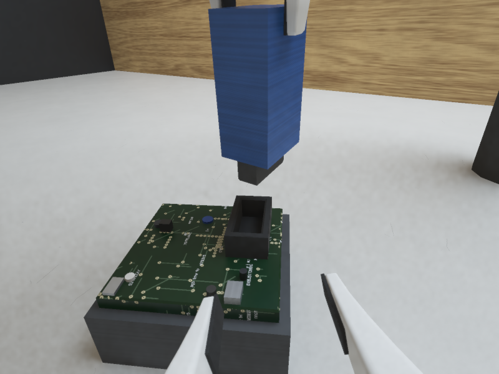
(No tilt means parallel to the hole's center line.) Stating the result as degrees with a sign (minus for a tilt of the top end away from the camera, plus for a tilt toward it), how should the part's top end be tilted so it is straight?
-5°
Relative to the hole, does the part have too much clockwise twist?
Yes.
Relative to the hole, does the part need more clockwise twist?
No.
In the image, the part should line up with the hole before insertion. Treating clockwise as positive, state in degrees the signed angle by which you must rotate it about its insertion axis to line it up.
-26°
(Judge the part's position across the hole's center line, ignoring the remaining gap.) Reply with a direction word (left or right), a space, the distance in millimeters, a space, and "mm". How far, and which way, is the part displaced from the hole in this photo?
right 6.8 mm
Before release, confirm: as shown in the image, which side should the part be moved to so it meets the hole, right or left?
Left
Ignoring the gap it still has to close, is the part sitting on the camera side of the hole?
No
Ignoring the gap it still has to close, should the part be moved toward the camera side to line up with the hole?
Yes
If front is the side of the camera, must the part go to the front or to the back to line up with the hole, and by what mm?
To the front, 8.0 mm.
